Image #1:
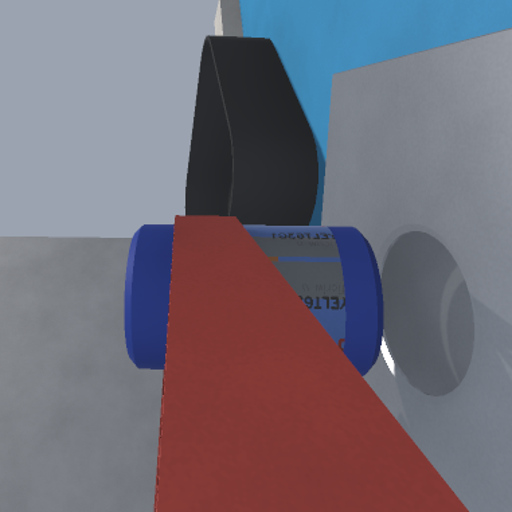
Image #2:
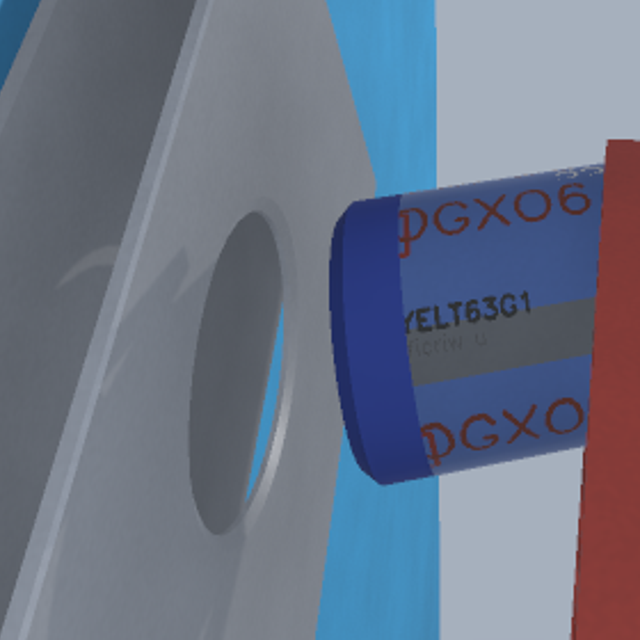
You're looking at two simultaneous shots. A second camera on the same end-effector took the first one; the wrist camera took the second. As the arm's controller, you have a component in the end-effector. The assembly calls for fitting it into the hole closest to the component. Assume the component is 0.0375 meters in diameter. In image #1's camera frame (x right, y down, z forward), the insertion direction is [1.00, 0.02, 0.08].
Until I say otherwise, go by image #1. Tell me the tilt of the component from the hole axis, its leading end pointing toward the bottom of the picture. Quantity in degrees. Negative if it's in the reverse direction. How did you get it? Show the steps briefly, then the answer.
Leading end at [360, 299]
50 mm back along its center line: [167, 294]
If it were straight, that would be at [167, 298]
The difference has a component of 4.4 px toward the top of the picture
At about 3.97 px/mm, that's 4.4 / 3.97 = 1.1 mm
Its tail end leans asin(1.1 / 50) = 1° that way, so its leading end points toward the bottom of the picture
Answer: 1
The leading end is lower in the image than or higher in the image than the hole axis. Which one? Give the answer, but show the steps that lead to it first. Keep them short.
Leading end at [360, 299], hole at [414, 310]
Gap along the axis ≈ 12.4 mm
Pushed straight in, it lands at [406, 299]
Its miss has a component of 10.9 px toward the top of the picture
Scale that way ≈ 4.04 px/mm
Offset = 10.9 / 4.04 = 2.7 mm
Answer: higher
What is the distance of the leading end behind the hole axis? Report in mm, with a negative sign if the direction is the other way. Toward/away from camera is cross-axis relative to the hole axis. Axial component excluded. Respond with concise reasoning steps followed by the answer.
Image #1: leading end at [360, 299], hole at [414, 310]
Image #2: leading end at [356, 340], hole at [254, 364]
Let g be the gap along the axis, d the offset away from image #1's camera, and s the offset downward in image #1
s ≈ -2.7 mm
In image #1 it looks 12.1 mm out along the axis: 0.86 g + 0.52 d + 0.01 s = 12.1
In image #2 it looks -3.1 mm across the axis (down is positive): -1.0 d + 0.07 s = -3.1
Solving: g = 12.3 mm, d = 2.9 mm
Answer: 2.9
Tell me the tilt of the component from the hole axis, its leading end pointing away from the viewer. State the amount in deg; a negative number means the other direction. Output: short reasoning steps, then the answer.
If it were straight, the component would be seen about 64° from end-on
It's seen about 74° from end-on
Its tail end leans 74 - 64 = 10° away from the viewer, so its leading end points toward the viewer
Answer: -10
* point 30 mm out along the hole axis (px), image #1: [298, 310]
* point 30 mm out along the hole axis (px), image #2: [484, 363]
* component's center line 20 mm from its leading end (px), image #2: [502, 315]
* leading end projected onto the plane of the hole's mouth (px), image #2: [262, 340]
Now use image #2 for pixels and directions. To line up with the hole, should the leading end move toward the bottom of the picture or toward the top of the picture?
down
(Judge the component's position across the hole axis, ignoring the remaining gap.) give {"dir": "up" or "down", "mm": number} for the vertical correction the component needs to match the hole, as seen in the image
{"dir": "down", "mm": 3.0}
